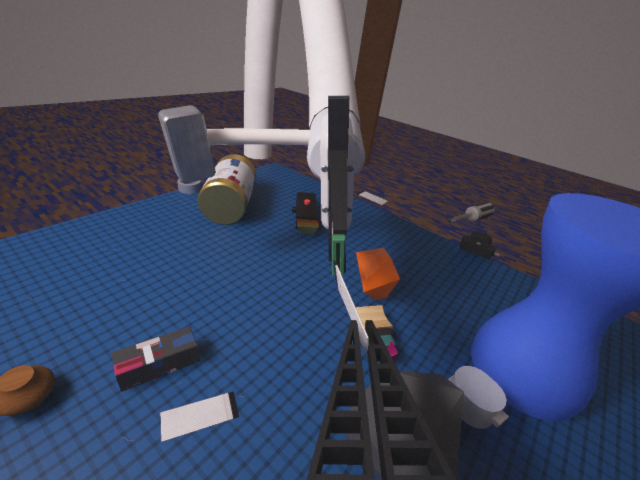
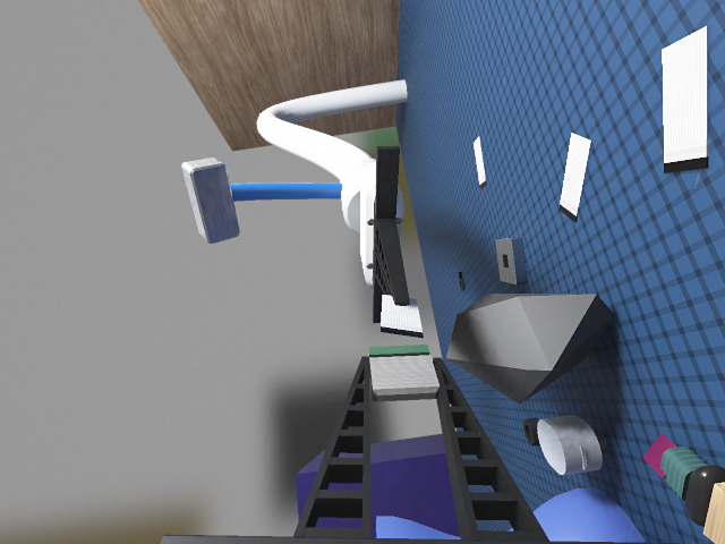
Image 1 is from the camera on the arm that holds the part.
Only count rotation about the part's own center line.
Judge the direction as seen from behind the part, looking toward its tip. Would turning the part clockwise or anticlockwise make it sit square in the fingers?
clockwise

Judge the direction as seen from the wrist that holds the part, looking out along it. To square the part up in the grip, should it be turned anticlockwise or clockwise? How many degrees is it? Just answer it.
clockwise, 6°

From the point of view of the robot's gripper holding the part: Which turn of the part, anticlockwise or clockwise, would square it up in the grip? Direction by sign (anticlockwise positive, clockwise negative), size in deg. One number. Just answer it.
-6
